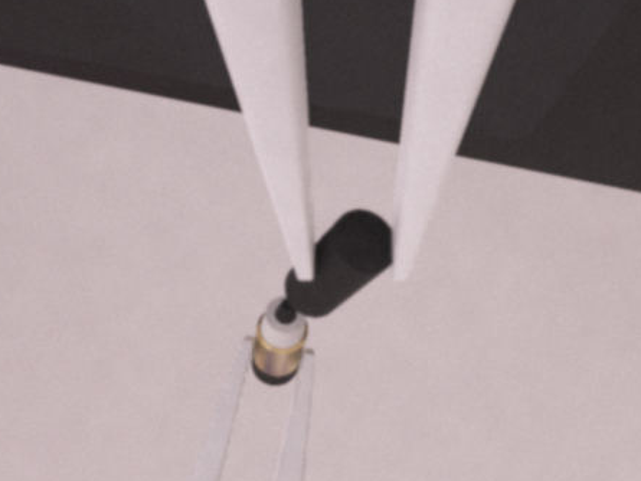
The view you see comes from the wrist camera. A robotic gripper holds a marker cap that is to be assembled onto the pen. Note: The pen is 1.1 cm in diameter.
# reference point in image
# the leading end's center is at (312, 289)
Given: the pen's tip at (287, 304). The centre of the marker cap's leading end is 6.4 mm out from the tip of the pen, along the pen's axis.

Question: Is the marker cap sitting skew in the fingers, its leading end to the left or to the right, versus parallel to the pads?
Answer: left

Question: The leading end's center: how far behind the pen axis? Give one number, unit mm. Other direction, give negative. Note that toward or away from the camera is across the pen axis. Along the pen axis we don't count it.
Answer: +2

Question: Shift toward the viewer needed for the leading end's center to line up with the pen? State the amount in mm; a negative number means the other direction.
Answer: +2

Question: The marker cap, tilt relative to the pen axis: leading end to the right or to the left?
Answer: left

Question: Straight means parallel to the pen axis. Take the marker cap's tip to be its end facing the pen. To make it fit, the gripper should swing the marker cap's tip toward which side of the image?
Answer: Right

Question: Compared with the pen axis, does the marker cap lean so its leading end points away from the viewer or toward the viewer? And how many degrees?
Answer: away, 2.6°

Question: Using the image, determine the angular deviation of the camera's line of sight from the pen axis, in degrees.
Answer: 25.1°

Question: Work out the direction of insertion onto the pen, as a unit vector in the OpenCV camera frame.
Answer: [-0.20, 0.45, 0.87]

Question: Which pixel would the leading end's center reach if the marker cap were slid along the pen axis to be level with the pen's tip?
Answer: (309, 301)

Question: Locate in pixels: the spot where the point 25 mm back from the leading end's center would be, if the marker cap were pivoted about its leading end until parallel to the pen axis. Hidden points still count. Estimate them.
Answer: (326, 235)

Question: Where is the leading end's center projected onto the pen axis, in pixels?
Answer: (290, 292)
